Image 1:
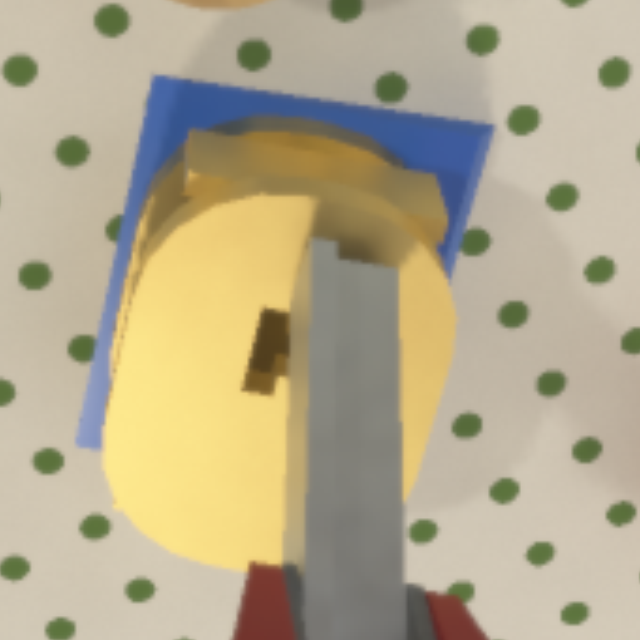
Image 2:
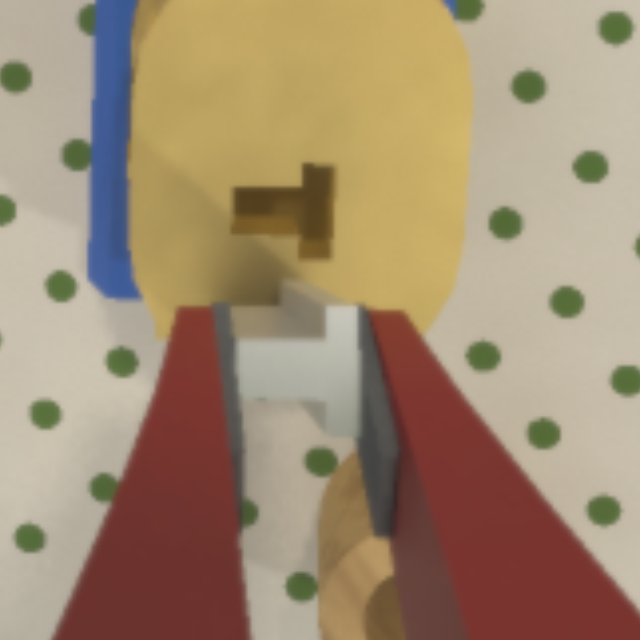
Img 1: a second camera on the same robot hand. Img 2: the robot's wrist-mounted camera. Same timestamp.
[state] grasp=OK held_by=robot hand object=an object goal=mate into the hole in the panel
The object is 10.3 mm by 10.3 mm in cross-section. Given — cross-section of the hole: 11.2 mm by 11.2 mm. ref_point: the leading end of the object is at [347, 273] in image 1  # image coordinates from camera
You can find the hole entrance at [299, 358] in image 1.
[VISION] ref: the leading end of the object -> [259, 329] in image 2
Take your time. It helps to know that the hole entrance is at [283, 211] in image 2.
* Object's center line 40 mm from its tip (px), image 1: [345, 618]
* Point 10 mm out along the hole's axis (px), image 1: [304, 407]
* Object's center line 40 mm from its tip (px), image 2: [289, 361]
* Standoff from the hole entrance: 2 mm
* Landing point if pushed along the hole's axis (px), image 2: [257, 319]
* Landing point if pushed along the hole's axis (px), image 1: [345, 264]
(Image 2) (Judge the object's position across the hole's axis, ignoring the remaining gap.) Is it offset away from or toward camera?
Away
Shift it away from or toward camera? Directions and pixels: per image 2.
Toward
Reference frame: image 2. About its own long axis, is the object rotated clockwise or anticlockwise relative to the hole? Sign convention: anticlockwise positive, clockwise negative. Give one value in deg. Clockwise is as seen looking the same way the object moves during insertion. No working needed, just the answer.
+1
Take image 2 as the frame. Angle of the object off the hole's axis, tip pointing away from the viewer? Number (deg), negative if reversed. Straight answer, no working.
+24
